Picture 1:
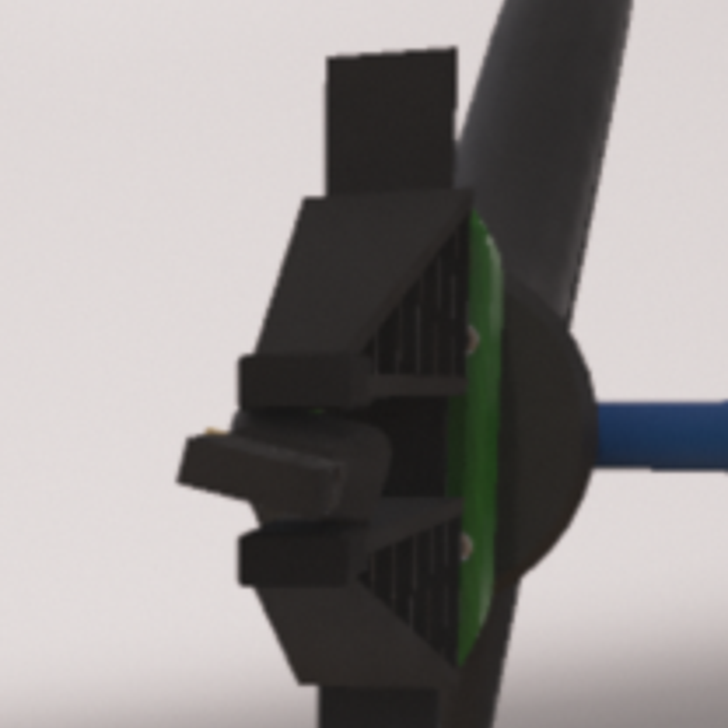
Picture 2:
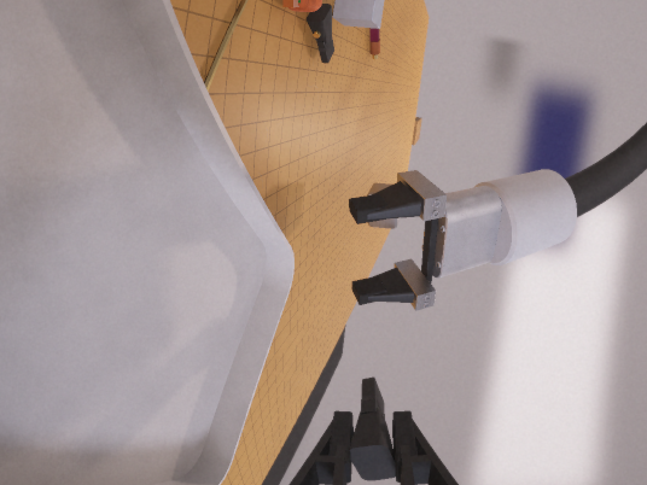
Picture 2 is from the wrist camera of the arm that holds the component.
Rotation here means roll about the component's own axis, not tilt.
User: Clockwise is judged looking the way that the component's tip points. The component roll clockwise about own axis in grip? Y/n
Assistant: No
